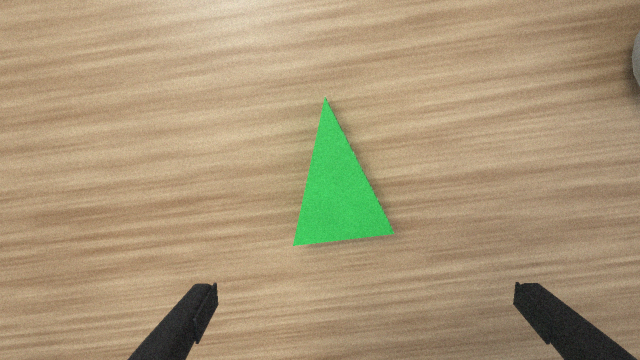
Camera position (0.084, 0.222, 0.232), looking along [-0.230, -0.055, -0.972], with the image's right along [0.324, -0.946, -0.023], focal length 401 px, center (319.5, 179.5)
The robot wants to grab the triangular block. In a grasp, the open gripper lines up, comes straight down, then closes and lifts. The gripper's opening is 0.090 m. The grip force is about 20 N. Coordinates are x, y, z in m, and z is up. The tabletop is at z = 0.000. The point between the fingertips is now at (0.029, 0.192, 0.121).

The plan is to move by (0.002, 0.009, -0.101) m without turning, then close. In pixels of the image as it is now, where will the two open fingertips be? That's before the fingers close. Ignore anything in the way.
(253, 191) and (417, 190)

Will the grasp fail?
No.

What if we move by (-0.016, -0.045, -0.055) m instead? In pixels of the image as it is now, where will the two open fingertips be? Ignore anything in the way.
(335, 291) and (535, 291)
